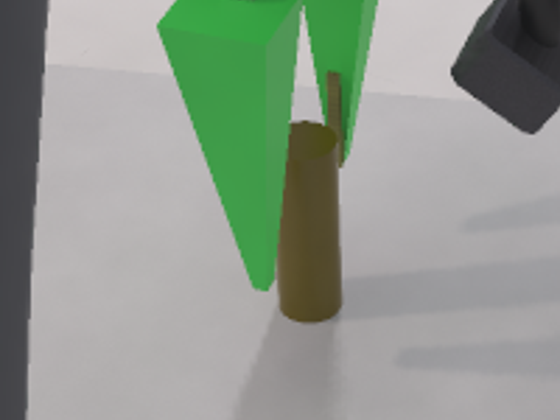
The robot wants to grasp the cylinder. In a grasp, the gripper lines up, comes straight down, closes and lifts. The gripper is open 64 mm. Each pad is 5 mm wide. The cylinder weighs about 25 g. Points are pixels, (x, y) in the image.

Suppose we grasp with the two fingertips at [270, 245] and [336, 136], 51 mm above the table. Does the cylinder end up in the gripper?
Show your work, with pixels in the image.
Way in: clear.
The fingers overlap it by 19 mm from their tips.
Width at the pads: 22 mm
Once gripped, the pads press on it head-on.
Weight: about 25 g
Center of mass: [307, 223], 1 mm horizontally from the middle of where it's gripped
The pads can hold that.
Answer: Yes.
